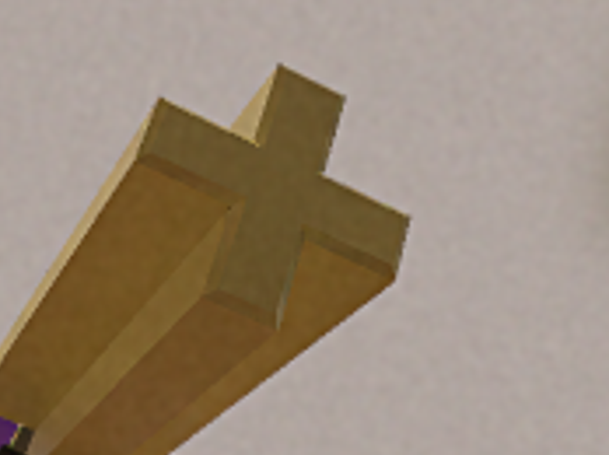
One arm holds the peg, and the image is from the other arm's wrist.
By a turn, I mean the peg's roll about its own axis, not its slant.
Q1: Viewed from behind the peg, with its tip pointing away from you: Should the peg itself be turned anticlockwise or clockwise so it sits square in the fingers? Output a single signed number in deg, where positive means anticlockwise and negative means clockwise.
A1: 8.1
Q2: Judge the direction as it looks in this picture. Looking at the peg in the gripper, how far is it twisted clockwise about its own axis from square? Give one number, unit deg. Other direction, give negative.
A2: -8.1
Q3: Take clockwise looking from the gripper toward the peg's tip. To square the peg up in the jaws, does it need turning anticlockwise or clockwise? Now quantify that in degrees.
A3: Anticlockwise, 8.1 degrees
